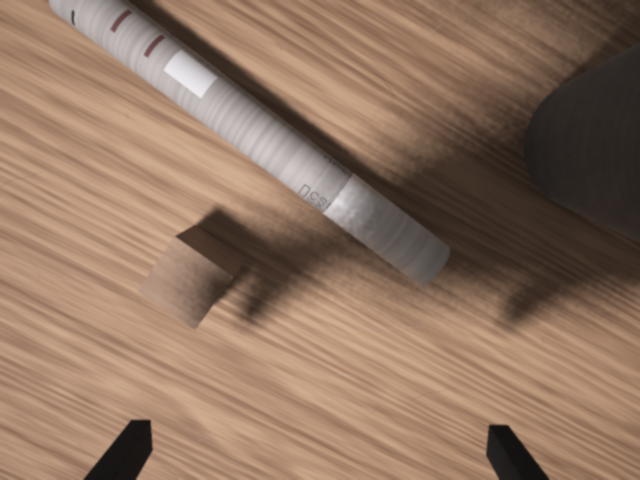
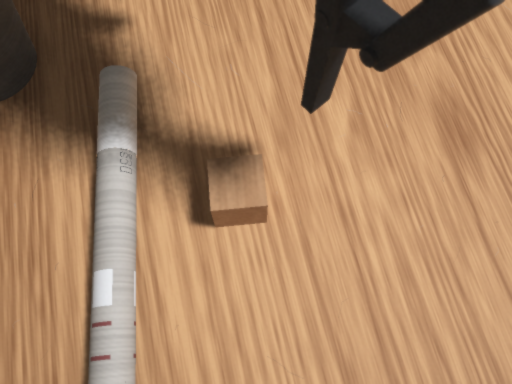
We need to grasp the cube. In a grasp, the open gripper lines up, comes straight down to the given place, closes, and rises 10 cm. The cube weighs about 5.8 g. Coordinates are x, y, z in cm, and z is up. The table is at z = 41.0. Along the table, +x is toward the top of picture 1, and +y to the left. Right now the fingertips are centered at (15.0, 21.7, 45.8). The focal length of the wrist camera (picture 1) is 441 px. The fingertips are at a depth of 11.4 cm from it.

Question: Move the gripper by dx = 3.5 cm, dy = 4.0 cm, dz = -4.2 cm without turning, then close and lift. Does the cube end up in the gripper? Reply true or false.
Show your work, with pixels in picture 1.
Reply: Open fingertips: (75, 263) and (331, 266)
Their height above the table: 0.6 cm
Way in: clear.
The fingers overlap it by 1.5 cm from their tips.
Width at the pads: 2.8 cm
Once gripped, the pads press on it about 10° from head-on.
Weight: about 5.8 g
Center of mass: (195, 274), 0.2 cm horizontally from the middle of where it's gripped
The pads can hold that.
Answer: true
